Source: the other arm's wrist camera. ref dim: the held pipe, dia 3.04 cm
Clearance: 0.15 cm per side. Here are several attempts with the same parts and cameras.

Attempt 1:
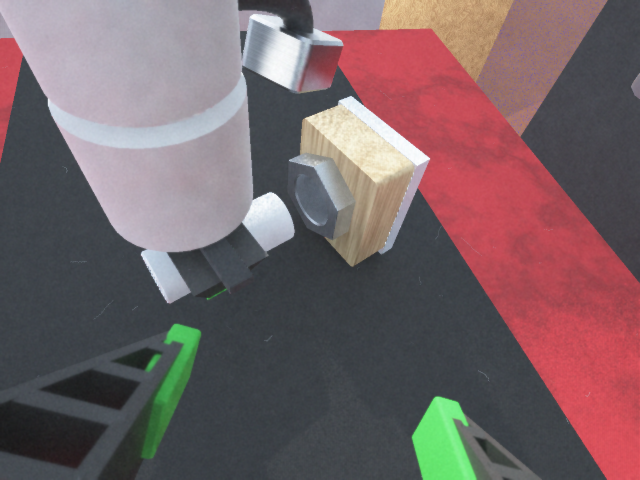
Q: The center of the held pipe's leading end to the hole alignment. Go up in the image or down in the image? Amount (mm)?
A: 0 mm
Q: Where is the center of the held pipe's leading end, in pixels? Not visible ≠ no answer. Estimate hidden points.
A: (279, 215)

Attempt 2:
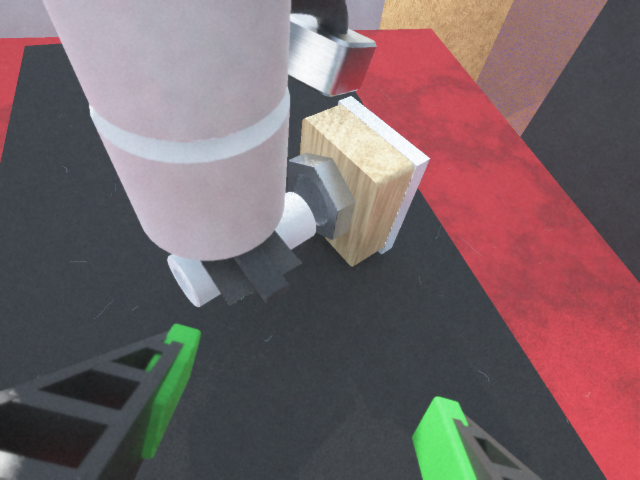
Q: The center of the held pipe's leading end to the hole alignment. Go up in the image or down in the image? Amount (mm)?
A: 5 mm up
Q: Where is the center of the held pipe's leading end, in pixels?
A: (299, 214)

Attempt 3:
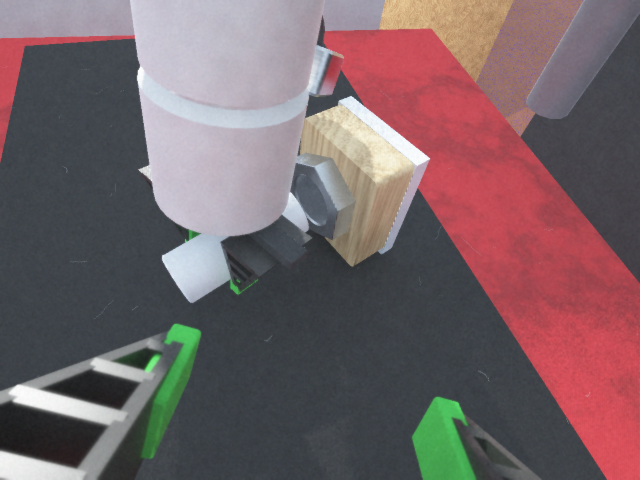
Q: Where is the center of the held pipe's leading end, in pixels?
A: (294, 209)

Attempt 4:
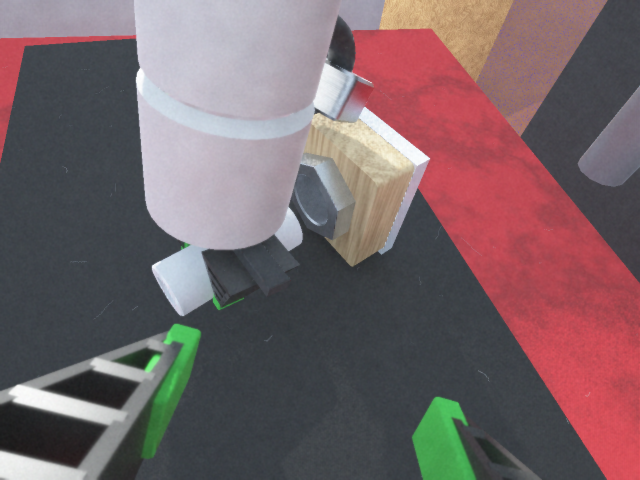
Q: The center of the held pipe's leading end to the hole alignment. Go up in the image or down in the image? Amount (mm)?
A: 6 mm up
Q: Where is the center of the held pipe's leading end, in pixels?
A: (286, 223)

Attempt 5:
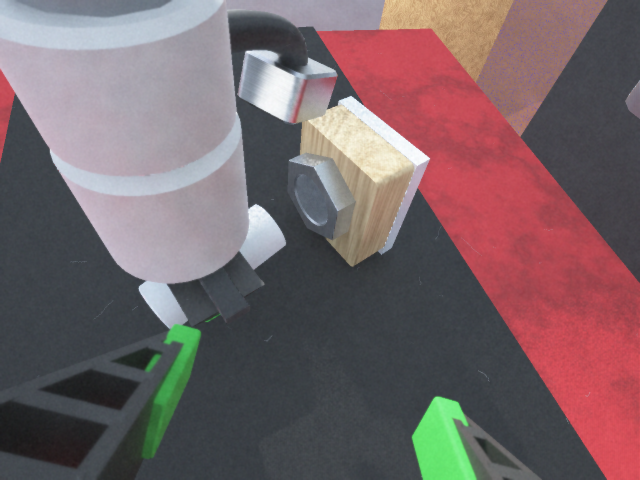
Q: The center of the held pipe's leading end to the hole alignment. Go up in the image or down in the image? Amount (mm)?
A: 2 mm up
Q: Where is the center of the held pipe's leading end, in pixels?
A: (269, 225)

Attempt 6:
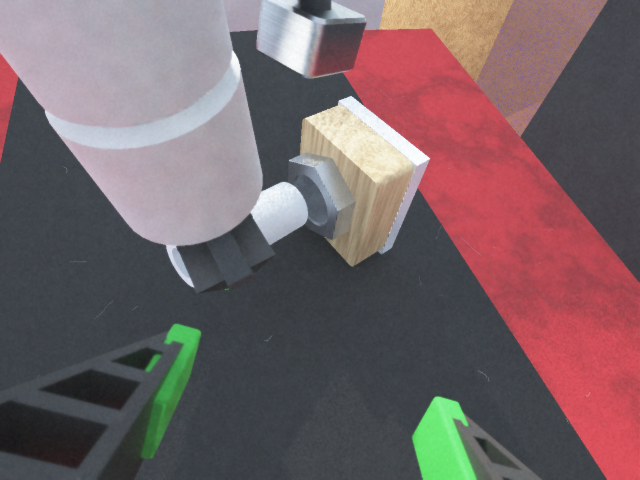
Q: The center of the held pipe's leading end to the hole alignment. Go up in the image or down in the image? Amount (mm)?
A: 3 mm down
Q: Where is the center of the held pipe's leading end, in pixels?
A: (290, 204)

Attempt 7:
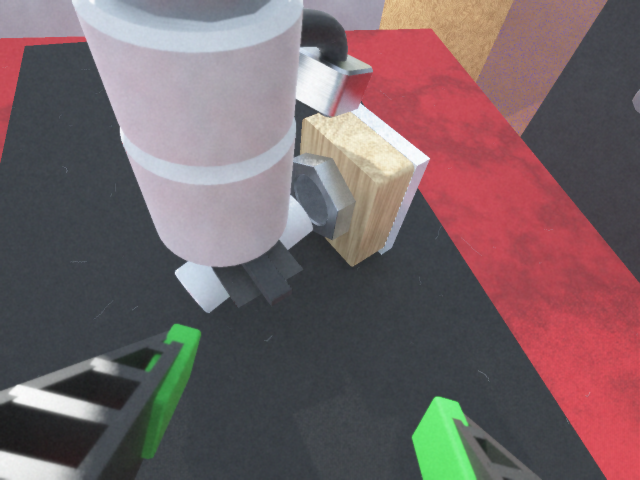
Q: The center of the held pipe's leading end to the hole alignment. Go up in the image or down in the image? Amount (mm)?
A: 2 mm up
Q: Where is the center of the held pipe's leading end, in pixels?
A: (296, 211)

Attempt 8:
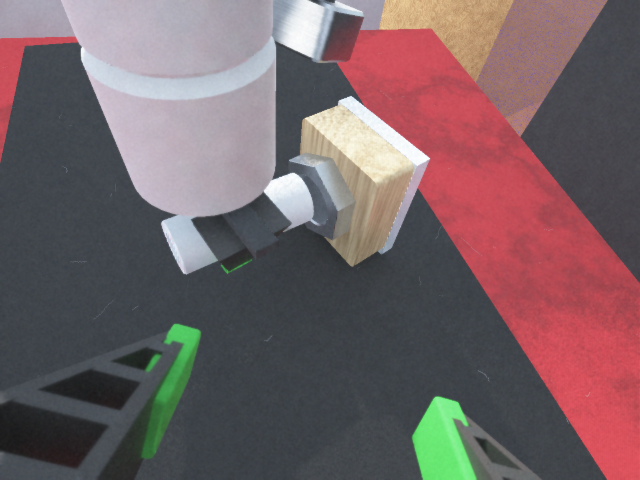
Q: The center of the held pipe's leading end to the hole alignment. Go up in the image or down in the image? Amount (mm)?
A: 5 mm down
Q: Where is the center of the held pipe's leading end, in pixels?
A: (299, 197)
